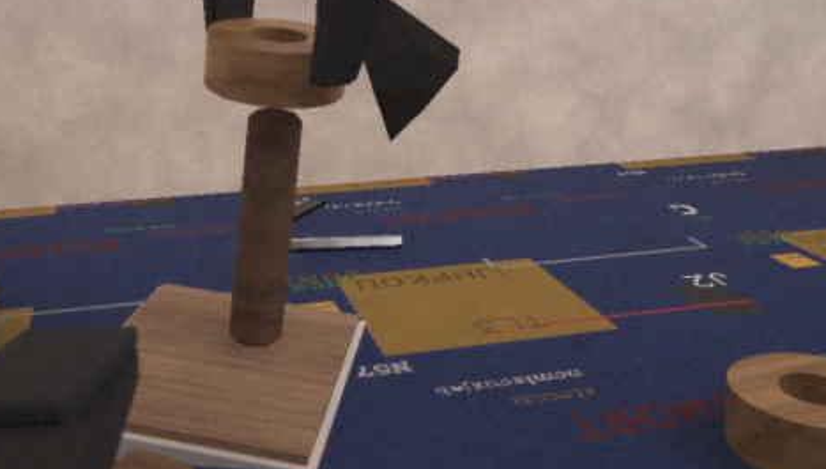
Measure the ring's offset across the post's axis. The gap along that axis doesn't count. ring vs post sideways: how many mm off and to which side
1 mm, left

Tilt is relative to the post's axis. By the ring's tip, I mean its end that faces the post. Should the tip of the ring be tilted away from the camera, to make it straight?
No

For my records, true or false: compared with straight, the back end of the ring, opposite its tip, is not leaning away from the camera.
True
